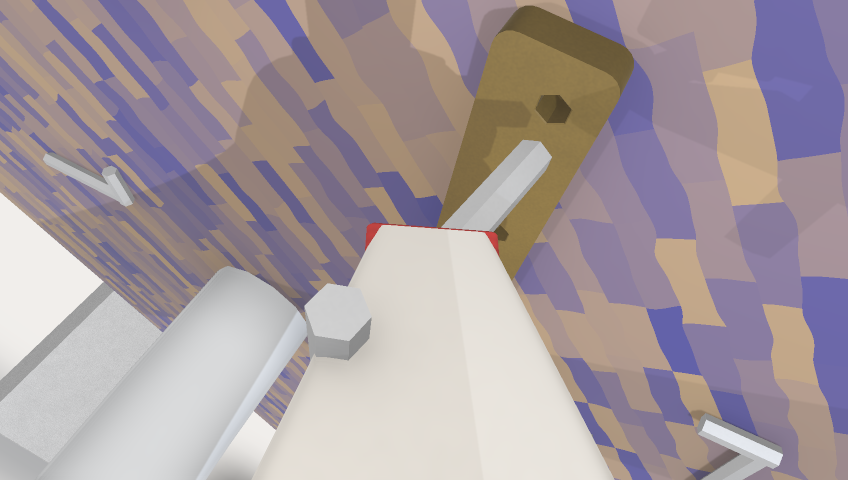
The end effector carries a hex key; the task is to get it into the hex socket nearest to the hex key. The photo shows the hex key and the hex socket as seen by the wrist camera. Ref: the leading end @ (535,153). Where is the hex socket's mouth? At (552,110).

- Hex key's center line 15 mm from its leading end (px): (497,196)
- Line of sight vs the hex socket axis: 40 degrees
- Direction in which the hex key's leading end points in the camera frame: [0.59, -0.62, 0.51]
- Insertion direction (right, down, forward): [0.47, -0.70, 0.53]
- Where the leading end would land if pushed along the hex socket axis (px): (558,113)
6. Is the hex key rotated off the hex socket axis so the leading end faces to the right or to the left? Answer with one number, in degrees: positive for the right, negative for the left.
+8
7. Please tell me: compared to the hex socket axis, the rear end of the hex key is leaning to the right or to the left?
Left
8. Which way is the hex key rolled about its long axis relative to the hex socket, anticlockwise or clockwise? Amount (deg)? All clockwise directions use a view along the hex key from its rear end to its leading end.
2 degrees anticlockwise
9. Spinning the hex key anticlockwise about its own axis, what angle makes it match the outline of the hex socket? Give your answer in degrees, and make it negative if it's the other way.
-2
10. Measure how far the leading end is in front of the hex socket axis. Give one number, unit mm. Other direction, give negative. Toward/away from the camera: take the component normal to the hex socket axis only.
-0.1
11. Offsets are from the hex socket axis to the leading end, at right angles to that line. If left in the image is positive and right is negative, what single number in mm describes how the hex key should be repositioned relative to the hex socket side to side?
+1.6 mm
